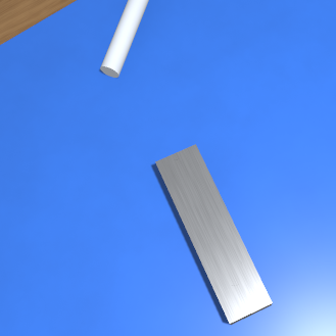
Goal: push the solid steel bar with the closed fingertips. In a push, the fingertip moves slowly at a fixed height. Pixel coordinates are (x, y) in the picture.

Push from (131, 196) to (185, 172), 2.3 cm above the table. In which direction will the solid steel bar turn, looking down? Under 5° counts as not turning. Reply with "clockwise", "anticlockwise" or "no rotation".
clockwise
